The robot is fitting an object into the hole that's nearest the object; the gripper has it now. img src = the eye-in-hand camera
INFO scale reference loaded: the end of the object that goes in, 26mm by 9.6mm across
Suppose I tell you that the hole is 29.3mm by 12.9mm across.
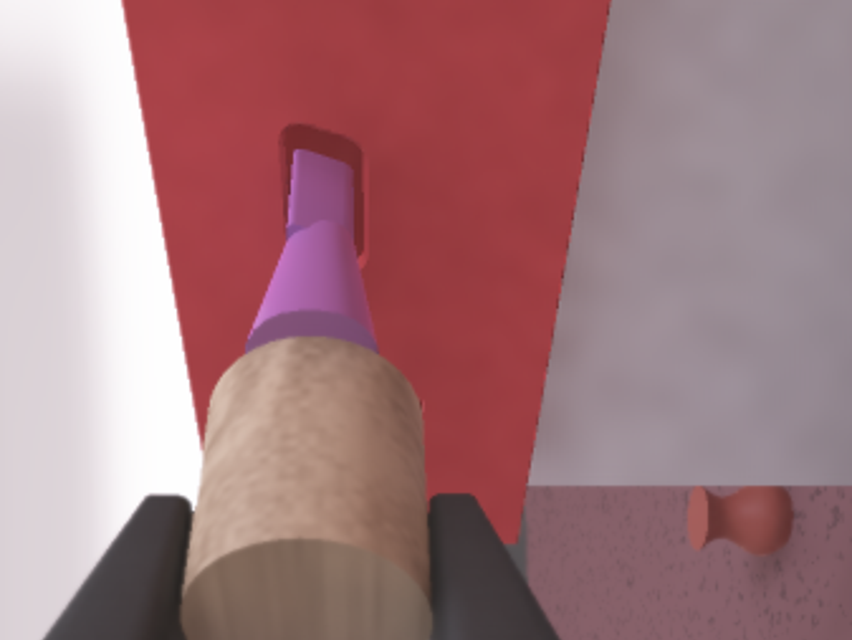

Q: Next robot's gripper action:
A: It's lined up and straight, so guide it straight in.
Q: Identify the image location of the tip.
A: [325, 217]
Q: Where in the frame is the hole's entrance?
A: [326, 209]
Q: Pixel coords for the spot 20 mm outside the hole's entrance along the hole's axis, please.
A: [322, 278]
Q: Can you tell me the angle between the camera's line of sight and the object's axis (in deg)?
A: 32.2 degrees
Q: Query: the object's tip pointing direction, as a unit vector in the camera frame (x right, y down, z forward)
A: [0.00, -0.79, 0.62]
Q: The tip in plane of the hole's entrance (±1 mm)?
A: no
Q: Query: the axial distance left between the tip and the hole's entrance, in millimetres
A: 2.5 mm
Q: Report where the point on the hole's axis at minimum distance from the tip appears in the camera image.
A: [325, 217]
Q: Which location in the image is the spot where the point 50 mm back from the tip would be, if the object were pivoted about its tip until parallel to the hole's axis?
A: [316, 417]
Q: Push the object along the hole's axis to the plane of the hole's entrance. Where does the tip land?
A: [326, 209]
